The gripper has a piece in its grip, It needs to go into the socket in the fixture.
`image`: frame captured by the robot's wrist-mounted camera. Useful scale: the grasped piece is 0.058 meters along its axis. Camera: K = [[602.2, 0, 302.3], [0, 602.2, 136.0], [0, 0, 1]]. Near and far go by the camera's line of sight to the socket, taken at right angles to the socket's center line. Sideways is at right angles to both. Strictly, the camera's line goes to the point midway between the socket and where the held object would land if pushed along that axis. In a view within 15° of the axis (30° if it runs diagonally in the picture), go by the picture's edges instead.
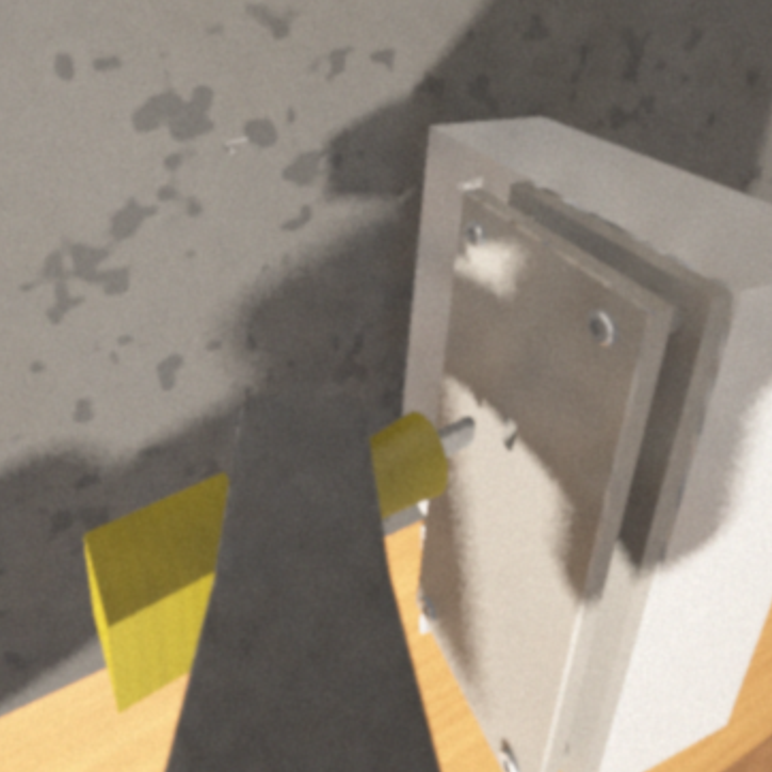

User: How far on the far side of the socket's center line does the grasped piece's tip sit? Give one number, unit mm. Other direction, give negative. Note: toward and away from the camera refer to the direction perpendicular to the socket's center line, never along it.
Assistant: 3.2

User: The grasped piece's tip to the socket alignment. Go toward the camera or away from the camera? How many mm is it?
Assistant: Toward, 3.2 mm

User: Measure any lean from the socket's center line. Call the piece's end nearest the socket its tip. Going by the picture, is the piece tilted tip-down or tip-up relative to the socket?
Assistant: tip-up

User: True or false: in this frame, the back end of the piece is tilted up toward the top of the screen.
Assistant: False

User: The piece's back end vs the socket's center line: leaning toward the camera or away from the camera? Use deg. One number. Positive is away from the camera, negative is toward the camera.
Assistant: -5.9

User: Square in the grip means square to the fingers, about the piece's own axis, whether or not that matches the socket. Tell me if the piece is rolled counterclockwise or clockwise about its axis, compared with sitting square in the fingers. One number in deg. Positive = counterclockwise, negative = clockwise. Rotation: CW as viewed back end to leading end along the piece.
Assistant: -3.2
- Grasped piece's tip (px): x=470, y=429
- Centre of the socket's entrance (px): x=508, y=433
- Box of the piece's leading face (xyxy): [465, 414, 475, 443]
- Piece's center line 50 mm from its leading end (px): x=167, y=585
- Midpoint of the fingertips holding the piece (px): x=302, y=496
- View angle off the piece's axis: 55.5°
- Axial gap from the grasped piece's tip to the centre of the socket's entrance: 4.4 mm
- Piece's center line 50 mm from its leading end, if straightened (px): x=151, y=519
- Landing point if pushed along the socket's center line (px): x=493, y=422
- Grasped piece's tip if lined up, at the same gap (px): x=485, y=440
